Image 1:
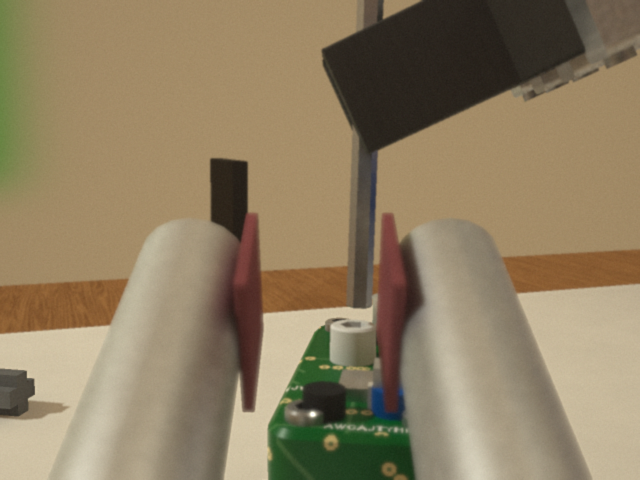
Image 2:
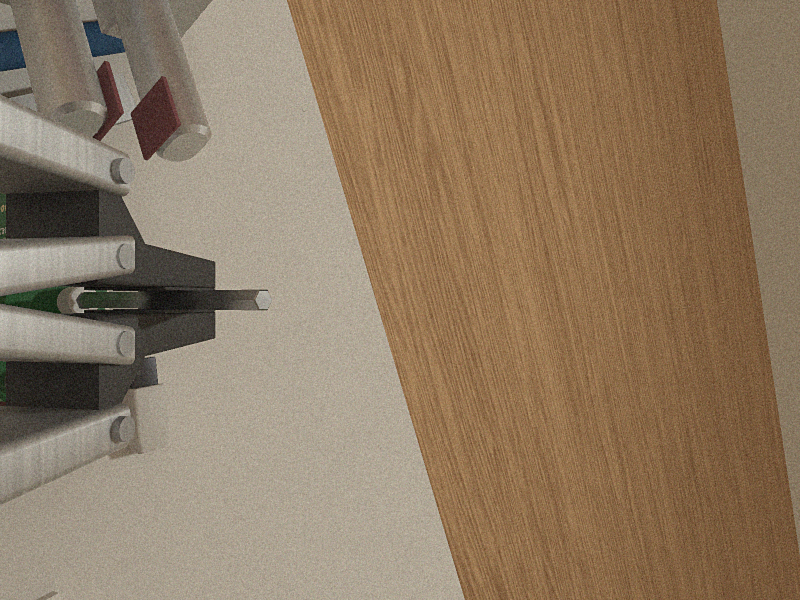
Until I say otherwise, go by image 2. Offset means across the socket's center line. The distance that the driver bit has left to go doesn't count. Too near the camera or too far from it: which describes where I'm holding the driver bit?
Too near the camera.
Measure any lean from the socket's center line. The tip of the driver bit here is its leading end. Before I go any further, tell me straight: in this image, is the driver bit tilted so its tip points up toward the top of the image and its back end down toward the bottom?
Yes
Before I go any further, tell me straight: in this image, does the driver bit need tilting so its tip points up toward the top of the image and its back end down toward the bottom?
No
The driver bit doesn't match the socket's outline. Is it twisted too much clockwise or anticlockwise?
anticlockwise
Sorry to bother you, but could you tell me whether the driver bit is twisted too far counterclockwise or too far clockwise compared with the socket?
Counterclockwise
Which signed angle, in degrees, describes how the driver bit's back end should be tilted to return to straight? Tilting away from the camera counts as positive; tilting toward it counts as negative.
+2°
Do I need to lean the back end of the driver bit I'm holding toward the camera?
No.
